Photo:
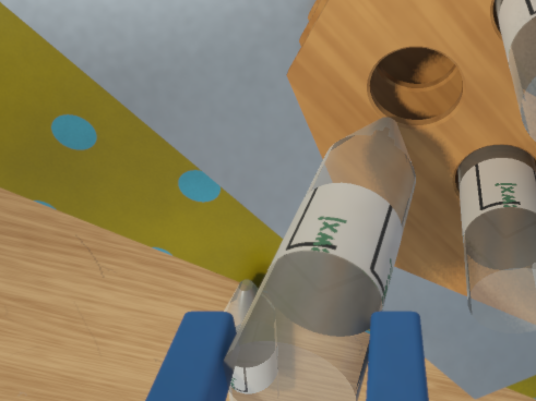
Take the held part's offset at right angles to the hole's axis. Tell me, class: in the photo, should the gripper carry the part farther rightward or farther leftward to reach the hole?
It should carry it farther rightward.
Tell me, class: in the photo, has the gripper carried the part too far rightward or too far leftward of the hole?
It has carried it too far leftward.
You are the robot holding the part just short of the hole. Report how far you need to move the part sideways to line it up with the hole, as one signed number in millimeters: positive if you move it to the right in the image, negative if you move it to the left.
+6.6 mm
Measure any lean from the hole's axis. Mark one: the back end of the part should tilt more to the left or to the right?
right
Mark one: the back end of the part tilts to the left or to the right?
left
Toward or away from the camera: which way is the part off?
Away from the camera
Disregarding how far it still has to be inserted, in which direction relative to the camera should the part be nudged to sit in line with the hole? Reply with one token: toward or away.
toward
